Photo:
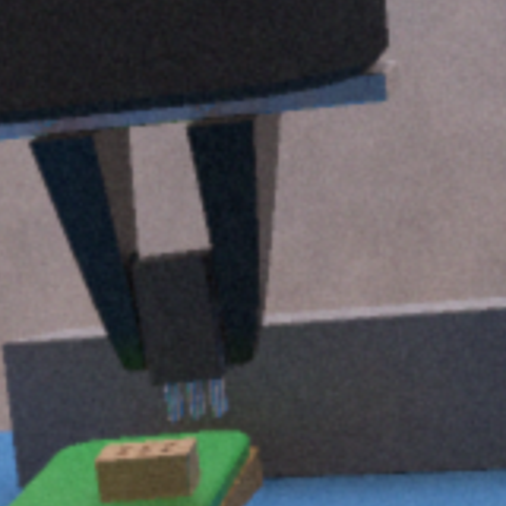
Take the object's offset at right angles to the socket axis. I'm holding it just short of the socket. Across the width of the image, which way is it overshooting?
To the right.
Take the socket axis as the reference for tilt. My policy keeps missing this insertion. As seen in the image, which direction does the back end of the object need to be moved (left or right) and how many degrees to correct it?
Right, 3 degrees
